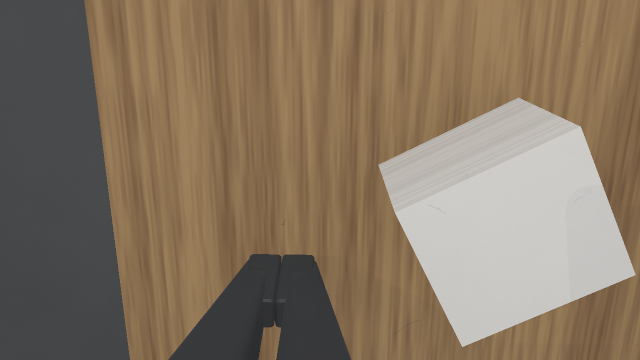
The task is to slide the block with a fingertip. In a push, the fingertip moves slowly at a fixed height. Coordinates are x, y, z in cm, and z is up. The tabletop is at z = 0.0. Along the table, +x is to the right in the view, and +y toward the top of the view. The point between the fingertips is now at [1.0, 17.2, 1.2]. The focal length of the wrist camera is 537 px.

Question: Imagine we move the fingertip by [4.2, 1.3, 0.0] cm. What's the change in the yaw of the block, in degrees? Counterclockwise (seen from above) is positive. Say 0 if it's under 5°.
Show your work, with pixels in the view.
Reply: The push goes from [282, 266] to [446, 219].
In the view, it goes mostly right.
The center of mass is at [492, 213]. Projected to the push's height, it's at [486, 205].
The push's line passes through the center of mass.
Pushing right, through the center of mass, slides it with almost no turn.
Answer: 0
